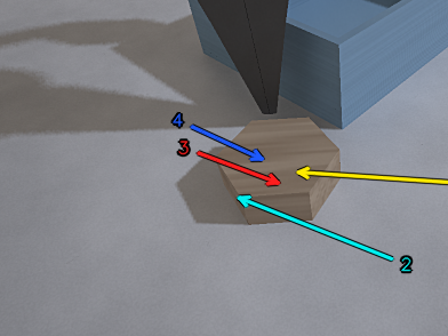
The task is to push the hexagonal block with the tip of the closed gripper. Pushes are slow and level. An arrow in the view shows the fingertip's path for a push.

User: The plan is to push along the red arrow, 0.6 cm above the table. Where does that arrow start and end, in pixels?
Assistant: From [198, 153] to [277, 182]

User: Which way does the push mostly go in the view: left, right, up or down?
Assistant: right

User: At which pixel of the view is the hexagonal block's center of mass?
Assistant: [280, 167]

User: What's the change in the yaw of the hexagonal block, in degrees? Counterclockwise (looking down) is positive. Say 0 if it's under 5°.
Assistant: 32
